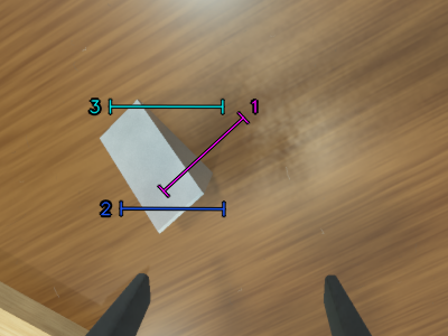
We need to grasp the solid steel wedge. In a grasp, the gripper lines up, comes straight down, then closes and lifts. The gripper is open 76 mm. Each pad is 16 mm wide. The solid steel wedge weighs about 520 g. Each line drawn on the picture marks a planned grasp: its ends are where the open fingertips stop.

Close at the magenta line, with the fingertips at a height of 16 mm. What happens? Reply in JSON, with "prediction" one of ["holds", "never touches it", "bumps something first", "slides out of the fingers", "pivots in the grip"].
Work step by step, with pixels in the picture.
Open fingertips: [163, 191] and [243, 117]
Way in: a finger hits the solid steel wedge at [160, 210].
Answer: {"prediction": "bumps something first"}
